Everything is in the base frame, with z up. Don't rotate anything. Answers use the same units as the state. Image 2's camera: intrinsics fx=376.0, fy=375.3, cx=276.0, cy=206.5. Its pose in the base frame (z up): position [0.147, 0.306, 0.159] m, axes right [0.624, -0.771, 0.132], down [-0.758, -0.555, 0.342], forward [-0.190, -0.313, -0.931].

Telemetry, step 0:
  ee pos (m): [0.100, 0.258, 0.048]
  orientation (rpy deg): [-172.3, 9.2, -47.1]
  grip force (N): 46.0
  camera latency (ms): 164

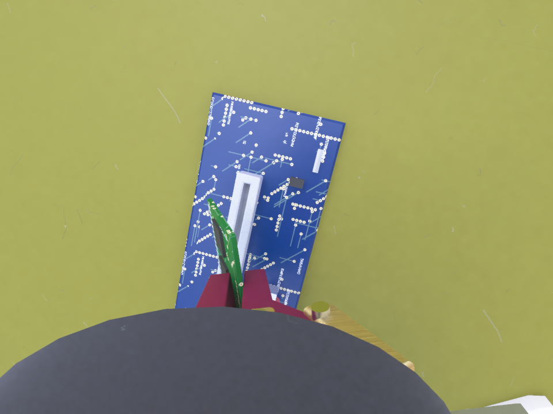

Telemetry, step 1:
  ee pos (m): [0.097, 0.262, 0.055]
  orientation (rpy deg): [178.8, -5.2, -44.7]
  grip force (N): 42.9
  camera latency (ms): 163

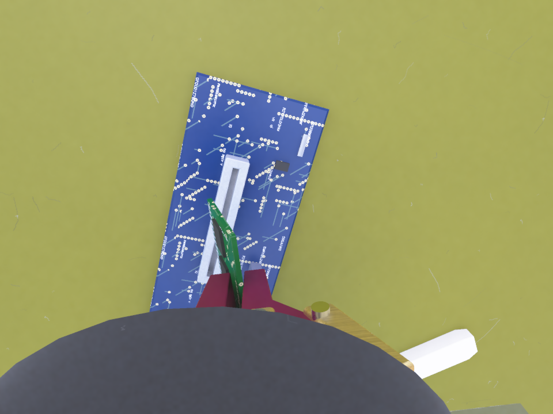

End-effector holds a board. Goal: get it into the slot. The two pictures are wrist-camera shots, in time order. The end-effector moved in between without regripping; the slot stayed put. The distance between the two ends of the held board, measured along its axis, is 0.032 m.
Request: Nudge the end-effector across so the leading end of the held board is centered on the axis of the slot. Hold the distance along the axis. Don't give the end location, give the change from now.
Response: [0.004, 0.002, 0.000]
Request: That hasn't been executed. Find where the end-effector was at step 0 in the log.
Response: [0.100, 0.258, 0.048]
